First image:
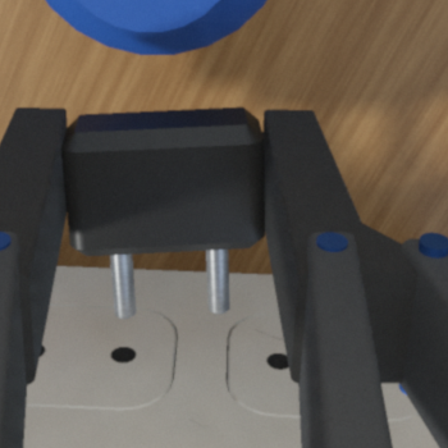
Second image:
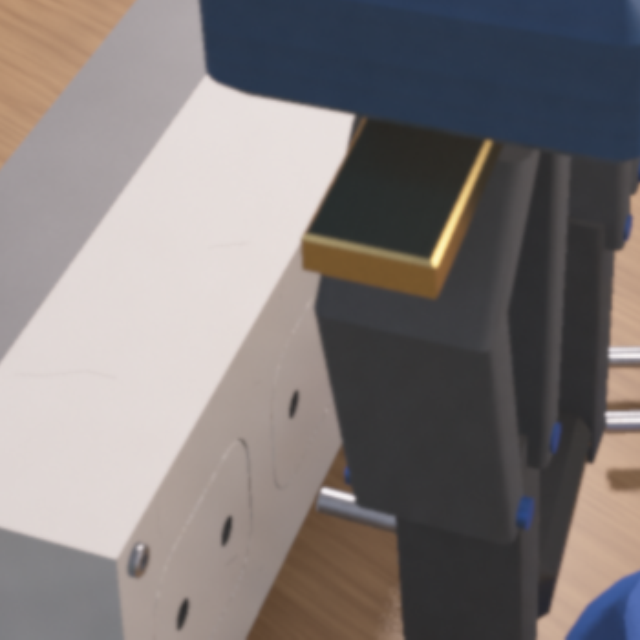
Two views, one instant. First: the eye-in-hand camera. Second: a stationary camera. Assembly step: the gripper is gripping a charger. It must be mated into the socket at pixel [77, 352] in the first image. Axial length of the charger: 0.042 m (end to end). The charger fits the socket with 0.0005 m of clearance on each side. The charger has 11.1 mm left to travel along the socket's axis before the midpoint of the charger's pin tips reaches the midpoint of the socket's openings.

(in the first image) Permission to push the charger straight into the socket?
No. Tilt the charger's rear end 3.1 degrees to the right and 5.5 degrees toward the viewer, pivoting on its tip. Turn it 4.0 degrees clockwise, as seen from its rear end. Move the charger 19 mm to the left and 2 mm away from the viewer. Then push it straight in.

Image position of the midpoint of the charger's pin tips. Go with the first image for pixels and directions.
(172, 312)

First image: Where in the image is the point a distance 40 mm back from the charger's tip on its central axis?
(162, 127)

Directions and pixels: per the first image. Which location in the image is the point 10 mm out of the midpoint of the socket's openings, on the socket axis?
(76, 313)

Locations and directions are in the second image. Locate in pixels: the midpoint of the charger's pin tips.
(333, 457)

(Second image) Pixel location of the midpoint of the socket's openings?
(311, 370)

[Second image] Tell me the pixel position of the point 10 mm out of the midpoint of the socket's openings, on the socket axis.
(363, 382)

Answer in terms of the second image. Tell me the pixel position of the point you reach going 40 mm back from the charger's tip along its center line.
(561, 518)

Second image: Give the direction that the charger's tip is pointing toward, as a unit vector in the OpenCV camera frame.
[-0.95, -0.20, 0.25]

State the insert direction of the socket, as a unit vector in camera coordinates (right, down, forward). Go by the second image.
[-0.93, -0.15, 0.34]

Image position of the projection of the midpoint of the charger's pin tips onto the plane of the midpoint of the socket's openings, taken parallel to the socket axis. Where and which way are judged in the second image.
(274, 442)

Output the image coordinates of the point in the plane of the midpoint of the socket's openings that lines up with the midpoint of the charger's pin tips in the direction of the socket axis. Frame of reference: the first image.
(172, 356)
